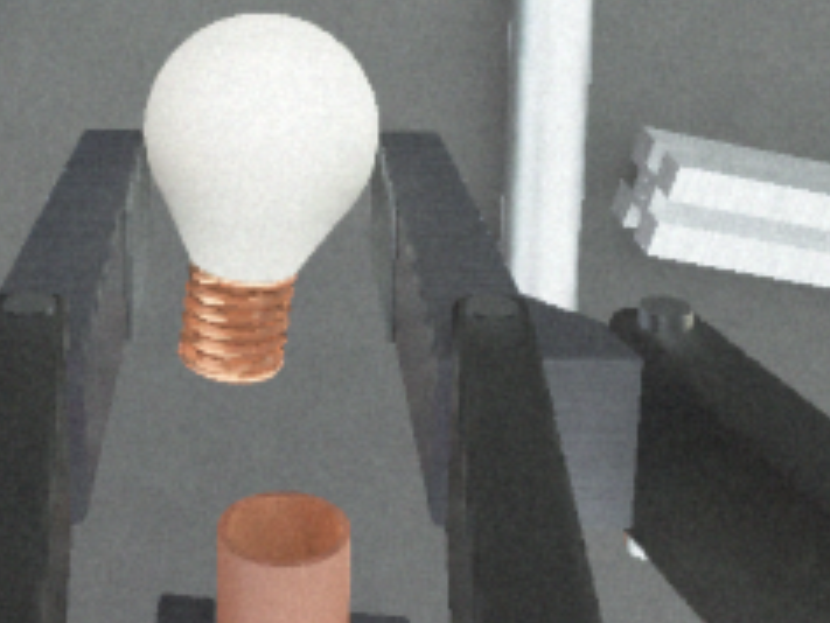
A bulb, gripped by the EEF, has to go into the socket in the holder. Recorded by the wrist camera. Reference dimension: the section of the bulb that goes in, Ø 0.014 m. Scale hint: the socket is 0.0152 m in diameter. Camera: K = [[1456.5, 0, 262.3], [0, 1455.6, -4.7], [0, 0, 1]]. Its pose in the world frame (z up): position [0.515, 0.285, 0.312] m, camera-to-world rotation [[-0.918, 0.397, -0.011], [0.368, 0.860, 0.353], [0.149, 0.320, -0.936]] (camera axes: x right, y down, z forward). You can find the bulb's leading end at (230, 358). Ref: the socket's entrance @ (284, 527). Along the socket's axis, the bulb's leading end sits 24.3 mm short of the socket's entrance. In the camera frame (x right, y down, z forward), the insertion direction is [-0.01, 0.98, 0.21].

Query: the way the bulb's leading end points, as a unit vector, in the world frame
[0.50, 0.86, 0.09]
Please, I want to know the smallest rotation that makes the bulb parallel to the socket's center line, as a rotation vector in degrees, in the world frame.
[1, -1, 7]
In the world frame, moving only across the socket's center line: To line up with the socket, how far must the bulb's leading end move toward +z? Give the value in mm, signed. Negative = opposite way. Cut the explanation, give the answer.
1.1
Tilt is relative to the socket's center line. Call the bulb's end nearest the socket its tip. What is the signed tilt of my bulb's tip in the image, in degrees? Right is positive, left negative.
-7°
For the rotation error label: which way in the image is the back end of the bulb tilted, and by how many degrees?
Right, 7°
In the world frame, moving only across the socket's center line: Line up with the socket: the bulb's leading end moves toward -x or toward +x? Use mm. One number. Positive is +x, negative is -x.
-6.6
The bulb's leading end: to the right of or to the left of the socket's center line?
left
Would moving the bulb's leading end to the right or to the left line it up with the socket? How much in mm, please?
right, 7.2 mm
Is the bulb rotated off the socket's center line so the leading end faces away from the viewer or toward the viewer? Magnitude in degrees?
0°
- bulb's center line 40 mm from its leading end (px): (270, 64)
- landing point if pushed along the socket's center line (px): (229, 527)
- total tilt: 7°
